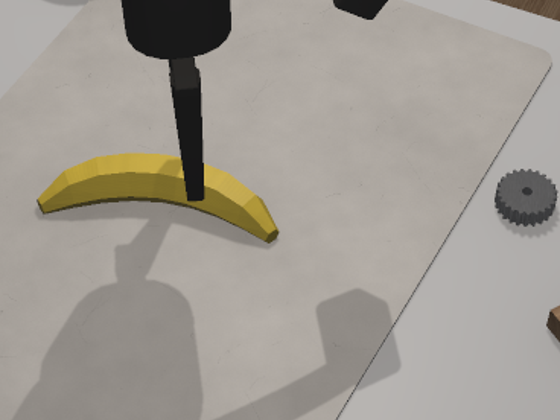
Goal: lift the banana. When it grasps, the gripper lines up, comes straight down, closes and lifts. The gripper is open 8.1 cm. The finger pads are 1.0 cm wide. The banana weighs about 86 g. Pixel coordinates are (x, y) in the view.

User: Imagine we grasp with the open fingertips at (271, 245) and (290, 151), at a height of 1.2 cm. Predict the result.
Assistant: It slips out as the fingers close.
